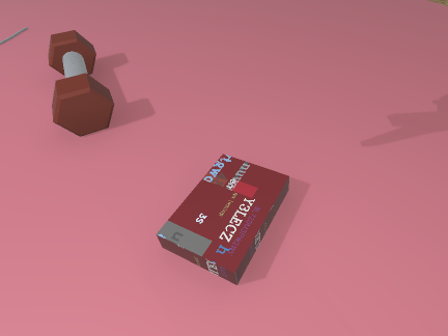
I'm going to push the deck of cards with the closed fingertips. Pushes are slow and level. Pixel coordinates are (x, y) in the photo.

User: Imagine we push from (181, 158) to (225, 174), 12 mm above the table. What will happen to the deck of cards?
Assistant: It slides, and turns clockwise by about 15° (seen from above).
